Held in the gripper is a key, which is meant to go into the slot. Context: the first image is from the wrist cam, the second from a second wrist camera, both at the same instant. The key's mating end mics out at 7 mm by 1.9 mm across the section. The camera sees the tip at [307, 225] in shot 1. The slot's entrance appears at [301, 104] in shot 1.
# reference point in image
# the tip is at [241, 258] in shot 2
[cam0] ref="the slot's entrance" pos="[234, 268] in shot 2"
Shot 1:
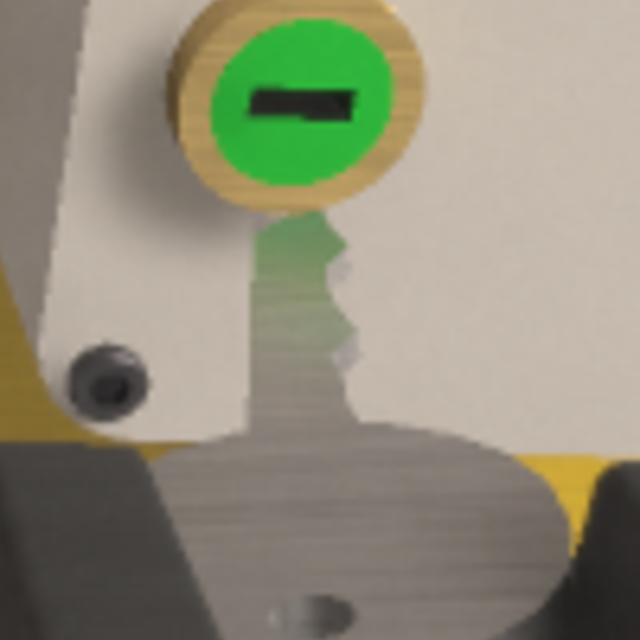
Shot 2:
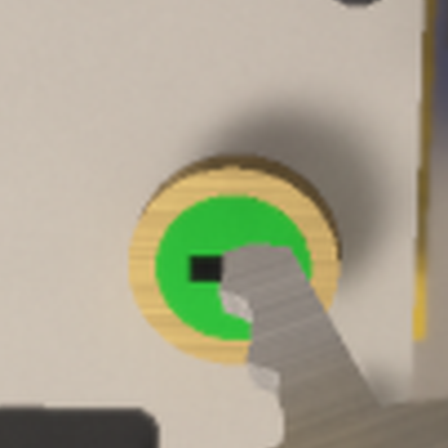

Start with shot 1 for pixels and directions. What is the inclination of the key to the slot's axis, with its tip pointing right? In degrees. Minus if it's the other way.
15
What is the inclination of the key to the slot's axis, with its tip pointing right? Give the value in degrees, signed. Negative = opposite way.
15
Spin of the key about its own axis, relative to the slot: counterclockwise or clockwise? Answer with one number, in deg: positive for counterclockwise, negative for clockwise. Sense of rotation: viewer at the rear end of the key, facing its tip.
15
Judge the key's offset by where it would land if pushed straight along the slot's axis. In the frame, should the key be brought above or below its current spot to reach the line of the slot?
Above
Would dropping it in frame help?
No
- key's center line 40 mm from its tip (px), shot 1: [314, 530]
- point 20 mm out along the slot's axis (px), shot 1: [389, 228]
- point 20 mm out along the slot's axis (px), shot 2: [206, 370]
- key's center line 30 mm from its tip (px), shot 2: [328, 438]
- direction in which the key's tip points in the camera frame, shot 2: [-0.35, -0.29, 0.89]
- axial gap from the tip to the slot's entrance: 10.0 mm
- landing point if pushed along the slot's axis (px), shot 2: [252, 214]
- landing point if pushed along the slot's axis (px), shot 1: [268, 164]
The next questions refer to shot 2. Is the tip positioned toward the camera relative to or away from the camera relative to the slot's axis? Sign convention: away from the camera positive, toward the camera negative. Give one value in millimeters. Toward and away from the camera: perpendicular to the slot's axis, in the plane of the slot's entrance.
-5.0
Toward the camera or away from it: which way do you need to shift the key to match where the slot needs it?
Away
